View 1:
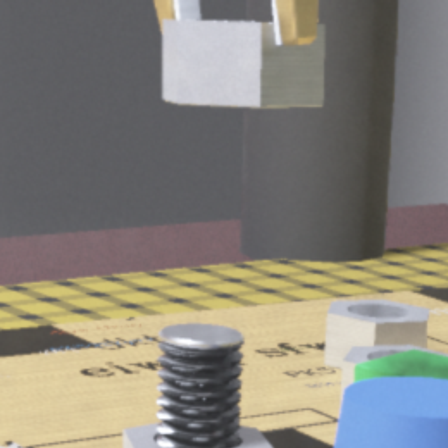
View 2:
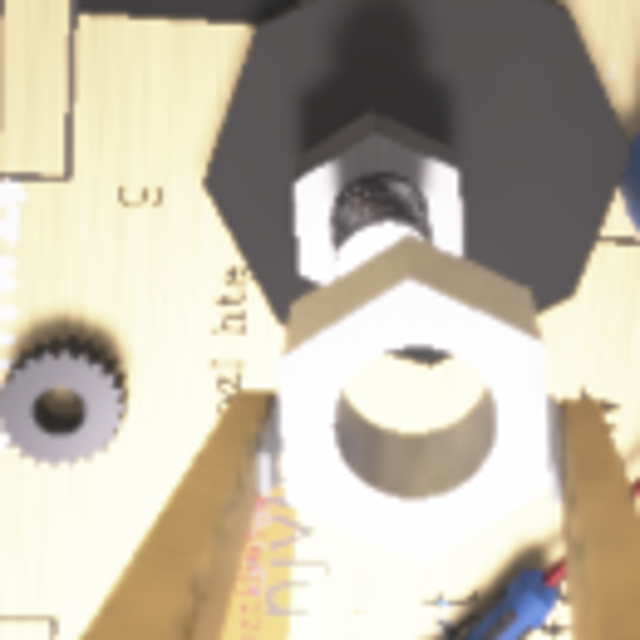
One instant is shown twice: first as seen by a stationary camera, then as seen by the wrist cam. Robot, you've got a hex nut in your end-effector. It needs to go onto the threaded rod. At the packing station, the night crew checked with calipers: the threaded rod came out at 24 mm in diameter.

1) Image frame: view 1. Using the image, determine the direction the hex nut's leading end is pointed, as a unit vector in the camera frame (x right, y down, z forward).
[-0.03, 0.95, 0.32]
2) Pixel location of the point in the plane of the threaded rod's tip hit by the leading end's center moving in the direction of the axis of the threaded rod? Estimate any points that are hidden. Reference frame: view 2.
(392, 226)
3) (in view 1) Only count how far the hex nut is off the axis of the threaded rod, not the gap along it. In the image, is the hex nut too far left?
No
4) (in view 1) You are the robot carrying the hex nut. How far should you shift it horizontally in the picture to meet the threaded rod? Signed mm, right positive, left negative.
-9 mm
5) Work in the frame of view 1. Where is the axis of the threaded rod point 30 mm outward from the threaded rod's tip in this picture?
(204, 221)
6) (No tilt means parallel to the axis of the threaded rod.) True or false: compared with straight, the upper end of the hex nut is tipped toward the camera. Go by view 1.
False
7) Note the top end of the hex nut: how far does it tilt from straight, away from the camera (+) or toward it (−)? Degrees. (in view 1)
4°
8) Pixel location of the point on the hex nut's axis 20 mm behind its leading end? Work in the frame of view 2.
(416, 422)
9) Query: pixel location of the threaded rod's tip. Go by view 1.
(201, 332)
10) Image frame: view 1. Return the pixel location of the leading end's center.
(242, 103)
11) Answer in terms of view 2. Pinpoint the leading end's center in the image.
(414, 360)
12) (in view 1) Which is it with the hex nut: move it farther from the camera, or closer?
Move it closer to the camera, 6 mm.
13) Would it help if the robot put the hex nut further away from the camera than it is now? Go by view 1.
No
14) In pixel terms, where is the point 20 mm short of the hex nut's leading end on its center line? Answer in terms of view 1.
(243, 23)
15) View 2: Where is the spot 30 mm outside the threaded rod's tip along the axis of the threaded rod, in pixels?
(395, 336)
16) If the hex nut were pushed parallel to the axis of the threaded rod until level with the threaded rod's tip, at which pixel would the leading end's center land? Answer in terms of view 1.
(233, 329)
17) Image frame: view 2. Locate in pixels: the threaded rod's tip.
(386, 273)
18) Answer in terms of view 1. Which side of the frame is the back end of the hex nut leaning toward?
Left
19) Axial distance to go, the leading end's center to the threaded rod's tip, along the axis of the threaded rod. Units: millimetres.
60 mm
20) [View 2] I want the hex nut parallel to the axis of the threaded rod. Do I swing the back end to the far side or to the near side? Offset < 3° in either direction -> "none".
none
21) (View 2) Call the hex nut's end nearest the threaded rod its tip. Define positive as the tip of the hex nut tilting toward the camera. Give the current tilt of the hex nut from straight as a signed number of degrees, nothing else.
-2
